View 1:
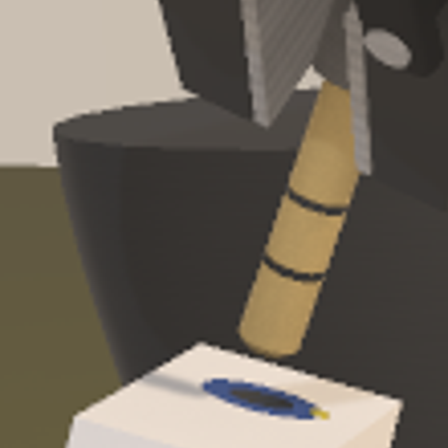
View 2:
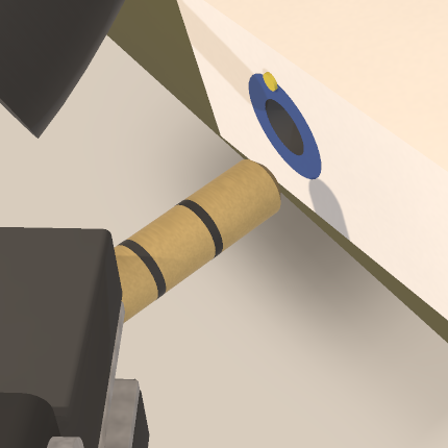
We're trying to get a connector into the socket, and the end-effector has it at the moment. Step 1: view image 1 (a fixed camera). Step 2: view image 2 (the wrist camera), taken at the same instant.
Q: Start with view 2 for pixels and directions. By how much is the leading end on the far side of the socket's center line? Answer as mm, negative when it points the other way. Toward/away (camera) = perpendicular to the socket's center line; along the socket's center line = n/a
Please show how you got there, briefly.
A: View 2: leading end at (265, 182), socket at (284, 127)
View 1: leading end at (266, 347), socket at (261, 399)
Let g be the gap along the axis, d the offset away from view 2's camera, and s the offset downward in view 2
s ≈ 3.6 mm
In view 2 it looks 4.6 mm out along the axis: 0.94 g + 0.34 d = 4.6
In view 1 it looks -0.8 mm across the axis (right is positive): -0.52 d - 0.86 s = -0.8
Solving: g = 6.5 mm, d = -4.4 mm
=> -4.4
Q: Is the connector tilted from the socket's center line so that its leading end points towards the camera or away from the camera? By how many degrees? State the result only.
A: Away, 12 degrees
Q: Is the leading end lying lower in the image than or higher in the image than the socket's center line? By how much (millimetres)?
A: Lower, 3.6 mm
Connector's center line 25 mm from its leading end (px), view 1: (342, 123)
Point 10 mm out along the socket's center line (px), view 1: (284, 305)
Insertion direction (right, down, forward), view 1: [-0.22, 0.93, 0.29]
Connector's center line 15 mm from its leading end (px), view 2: (155, 259)
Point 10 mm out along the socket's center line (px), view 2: (208, 176)
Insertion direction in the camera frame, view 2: [0.79, -0.57, 0.24]
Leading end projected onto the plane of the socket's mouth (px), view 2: (315, 149)
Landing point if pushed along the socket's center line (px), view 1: (250, 408)
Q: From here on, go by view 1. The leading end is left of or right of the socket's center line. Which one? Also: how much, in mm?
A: Left, 0.8 mm
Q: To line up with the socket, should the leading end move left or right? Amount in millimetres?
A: Right, 0.8 mm
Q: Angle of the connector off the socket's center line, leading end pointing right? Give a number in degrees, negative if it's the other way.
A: -5
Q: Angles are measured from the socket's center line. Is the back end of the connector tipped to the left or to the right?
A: right
